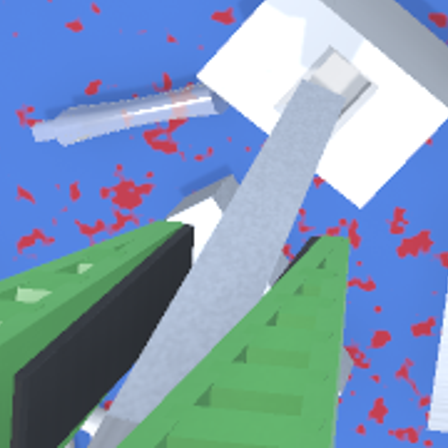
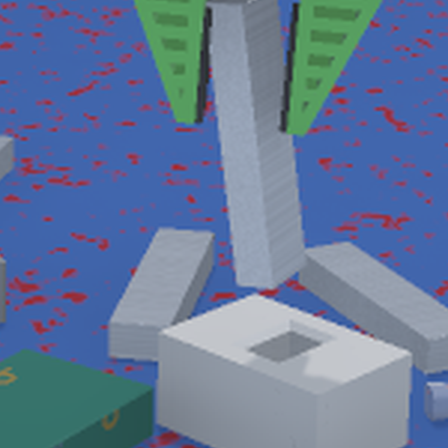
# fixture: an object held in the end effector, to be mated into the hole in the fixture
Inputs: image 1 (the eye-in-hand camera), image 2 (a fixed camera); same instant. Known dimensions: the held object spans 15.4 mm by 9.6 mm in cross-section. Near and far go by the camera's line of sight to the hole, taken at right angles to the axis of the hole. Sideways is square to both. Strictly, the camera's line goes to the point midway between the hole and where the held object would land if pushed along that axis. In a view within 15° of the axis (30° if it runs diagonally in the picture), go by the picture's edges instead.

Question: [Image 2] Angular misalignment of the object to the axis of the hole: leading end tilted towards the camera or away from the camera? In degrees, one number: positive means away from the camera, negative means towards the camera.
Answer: -1.1

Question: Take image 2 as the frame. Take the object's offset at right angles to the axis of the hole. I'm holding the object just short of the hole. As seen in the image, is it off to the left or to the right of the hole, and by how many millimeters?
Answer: To the left, 3.6 mm

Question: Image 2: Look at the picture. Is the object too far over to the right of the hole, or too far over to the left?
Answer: left

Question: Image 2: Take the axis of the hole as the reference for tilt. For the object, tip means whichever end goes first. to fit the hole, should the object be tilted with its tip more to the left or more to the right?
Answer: left

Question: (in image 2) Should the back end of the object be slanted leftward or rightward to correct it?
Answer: It should be slanted rightward.

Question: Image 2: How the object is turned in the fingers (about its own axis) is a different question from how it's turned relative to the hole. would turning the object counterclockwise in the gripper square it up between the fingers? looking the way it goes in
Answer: yes

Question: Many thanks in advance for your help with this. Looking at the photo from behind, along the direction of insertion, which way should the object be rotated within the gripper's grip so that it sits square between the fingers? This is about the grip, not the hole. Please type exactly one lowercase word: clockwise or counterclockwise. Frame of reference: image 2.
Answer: counterclockwise

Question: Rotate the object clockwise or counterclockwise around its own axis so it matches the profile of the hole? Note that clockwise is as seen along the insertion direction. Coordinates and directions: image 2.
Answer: Clockwise

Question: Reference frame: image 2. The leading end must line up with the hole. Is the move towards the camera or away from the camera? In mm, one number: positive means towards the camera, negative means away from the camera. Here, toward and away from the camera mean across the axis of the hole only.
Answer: -5.4

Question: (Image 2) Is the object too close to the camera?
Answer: Yes.
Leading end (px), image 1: [306, 119]
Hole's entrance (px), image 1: [326, 97]
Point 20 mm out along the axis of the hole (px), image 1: [287, 147]
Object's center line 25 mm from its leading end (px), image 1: [264, 203]
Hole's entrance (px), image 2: [284, 340]
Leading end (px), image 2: [271, 275]
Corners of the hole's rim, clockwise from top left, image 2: [241, 344], [290, 323], [327, 337], [278, 358]
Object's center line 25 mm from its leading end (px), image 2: [260, 173]
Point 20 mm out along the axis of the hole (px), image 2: [287, 262]
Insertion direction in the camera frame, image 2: [-0.07, 0.94, 0.33]
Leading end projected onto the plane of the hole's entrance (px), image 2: [269, 349]
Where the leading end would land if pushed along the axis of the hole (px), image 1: [341, 76]

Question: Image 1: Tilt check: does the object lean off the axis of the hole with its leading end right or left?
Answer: Left

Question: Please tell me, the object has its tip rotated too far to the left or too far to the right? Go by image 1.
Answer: Too far to the left.
